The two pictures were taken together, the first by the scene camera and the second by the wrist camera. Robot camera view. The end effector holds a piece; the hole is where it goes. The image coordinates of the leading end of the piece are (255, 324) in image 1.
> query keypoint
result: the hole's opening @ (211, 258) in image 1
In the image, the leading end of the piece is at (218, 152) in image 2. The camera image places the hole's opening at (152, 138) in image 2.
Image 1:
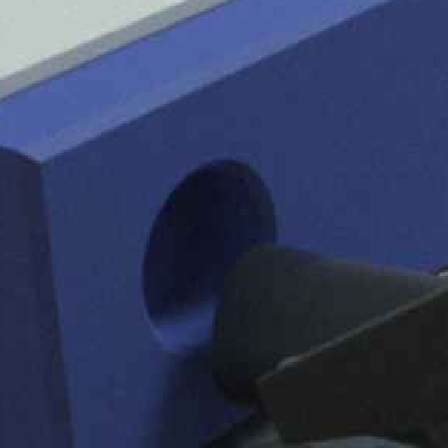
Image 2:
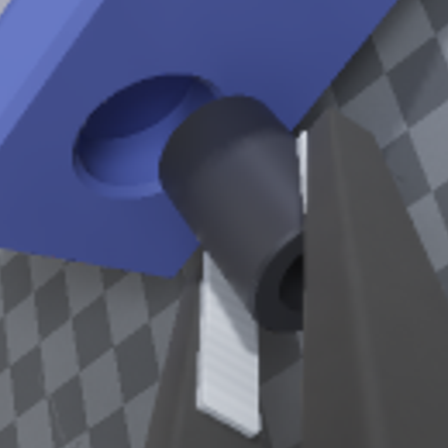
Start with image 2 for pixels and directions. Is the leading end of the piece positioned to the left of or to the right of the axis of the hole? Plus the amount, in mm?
right, 7.1 mm
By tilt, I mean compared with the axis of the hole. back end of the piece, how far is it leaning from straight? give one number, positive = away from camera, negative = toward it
-4.6°
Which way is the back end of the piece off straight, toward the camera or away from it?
Toward the camera, by 4.6°.
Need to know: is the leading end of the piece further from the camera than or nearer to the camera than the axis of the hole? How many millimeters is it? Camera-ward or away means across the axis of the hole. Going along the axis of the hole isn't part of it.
further, 5.4 mm
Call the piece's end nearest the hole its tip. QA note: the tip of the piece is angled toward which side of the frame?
Left
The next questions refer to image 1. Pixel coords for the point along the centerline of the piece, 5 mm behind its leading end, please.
(292, 332)
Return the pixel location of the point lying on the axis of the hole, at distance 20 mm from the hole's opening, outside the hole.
(350, 298)
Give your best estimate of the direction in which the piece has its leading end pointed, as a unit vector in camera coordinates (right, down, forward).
[-0.84, -0.08, 0.54]
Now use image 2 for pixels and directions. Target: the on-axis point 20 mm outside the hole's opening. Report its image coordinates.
(206, 249)
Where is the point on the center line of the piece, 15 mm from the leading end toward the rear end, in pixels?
(272, 220)
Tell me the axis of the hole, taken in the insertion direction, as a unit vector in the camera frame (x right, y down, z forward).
[-0.37, -0.56, 0.74]
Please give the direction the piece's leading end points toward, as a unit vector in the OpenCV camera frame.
[-0.46, -0.44, 0.78]
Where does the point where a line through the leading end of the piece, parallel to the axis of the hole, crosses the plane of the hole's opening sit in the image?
(210, 136)
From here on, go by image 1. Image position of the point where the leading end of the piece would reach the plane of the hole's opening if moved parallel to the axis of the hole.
(234, 318)
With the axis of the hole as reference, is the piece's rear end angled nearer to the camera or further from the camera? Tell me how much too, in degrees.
further, 7.6°
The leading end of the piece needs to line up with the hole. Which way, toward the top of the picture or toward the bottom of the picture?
up
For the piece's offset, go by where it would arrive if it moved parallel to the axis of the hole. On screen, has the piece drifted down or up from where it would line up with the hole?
Down
